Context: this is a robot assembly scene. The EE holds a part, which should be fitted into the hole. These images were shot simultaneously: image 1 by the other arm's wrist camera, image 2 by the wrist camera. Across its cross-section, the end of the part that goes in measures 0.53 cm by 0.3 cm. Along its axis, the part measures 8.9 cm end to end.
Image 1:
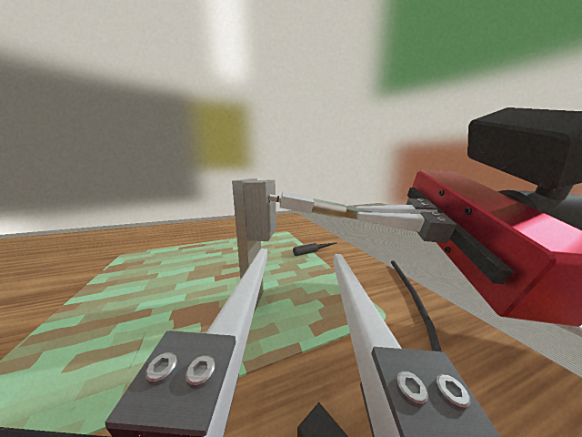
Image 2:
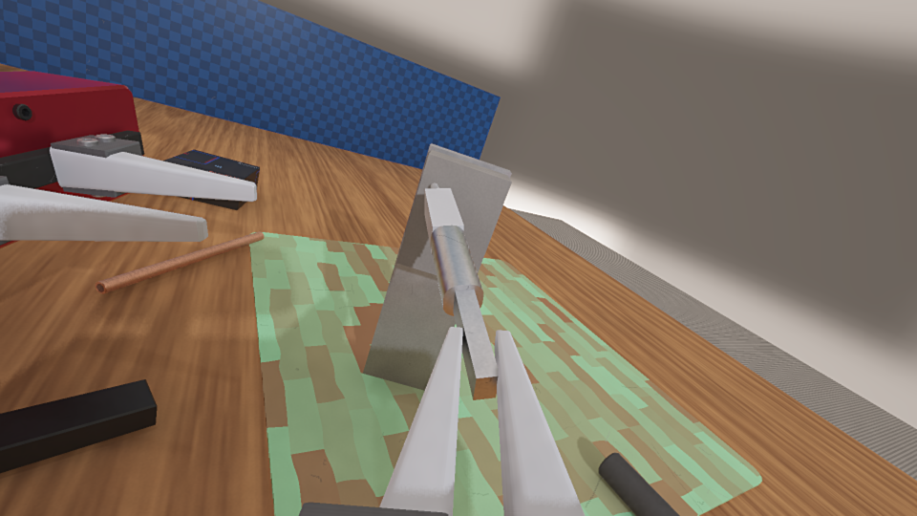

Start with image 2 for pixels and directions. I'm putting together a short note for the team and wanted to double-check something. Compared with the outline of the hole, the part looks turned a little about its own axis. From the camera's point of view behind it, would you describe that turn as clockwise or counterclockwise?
Counterclockwise

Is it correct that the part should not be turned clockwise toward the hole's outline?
No

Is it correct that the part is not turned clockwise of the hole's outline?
Yes

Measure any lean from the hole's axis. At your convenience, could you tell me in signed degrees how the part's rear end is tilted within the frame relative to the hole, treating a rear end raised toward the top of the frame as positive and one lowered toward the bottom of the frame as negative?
-17°

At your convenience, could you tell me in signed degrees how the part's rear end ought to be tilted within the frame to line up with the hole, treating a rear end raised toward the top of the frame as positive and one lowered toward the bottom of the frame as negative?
+17°

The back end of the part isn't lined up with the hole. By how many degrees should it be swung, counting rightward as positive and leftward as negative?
-10°

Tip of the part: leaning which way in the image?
Left

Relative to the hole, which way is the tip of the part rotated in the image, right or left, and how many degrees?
Left, 10 degrees

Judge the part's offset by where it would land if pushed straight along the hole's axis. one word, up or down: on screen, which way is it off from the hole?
up

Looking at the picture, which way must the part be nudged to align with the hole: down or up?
Down

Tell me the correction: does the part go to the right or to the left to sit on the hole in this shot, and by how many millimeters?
To the right, 3.2 millimeters
